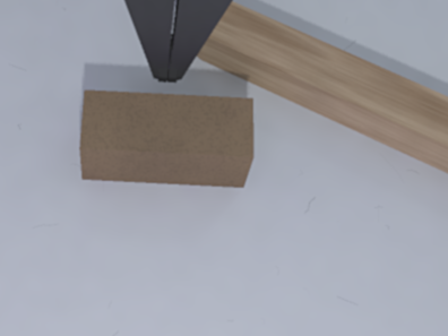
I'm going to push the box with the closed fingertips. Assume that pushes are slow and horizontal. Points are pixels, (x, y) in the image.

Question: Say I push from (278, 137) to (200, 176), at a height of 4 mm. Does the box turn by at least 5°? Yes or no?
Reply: Yes
